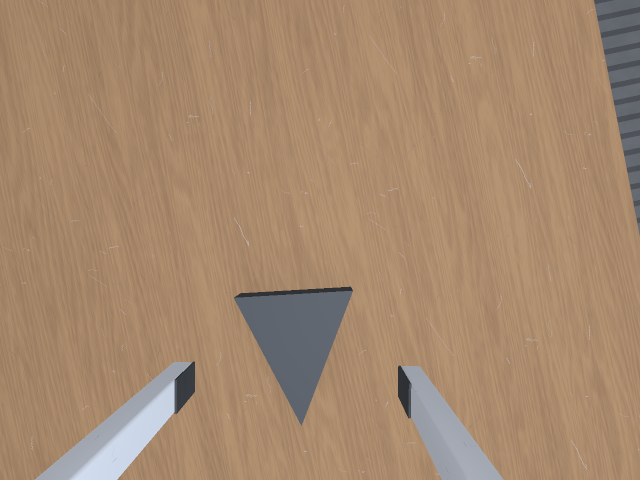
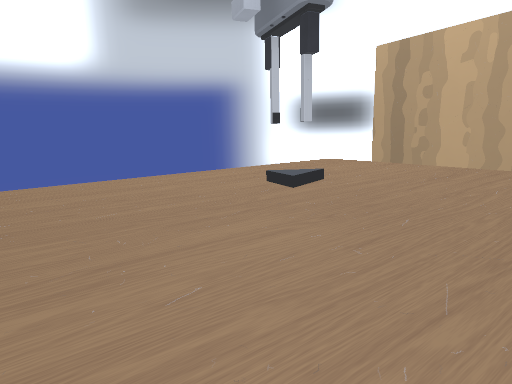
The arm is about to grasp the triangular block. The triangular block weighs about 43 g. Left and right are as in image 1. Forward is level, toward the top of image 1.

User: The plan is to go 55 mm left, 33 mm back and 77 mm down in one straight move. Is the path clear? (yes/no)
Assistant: no
